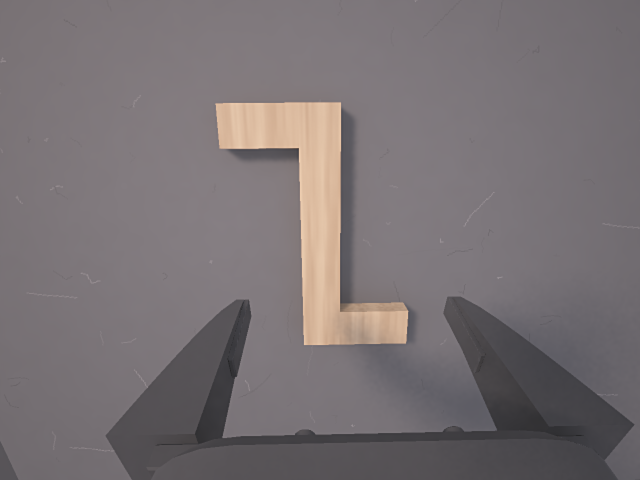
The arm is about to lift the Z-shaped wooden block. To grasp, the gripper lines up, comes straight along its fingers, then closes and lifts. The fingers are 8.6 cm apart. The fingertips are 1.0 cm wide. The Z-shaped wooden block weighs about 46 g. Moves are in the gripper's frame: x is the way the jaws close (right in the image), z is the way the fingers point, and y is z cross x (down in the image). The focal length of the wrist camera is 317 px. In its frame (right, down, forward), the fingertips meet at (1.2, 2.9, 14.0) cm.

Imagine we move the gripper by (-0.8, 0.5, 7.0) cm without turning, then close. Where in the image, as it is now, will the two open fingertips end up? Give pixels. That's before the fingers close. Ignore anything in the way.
(257, 238) and (391, 237)

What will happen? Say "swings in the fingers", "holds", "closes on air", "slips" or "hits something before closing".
holds

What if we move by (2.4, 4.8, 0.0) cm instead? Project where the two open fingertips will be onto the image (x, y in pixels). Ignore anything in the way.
(308, 378) and (473, 375)
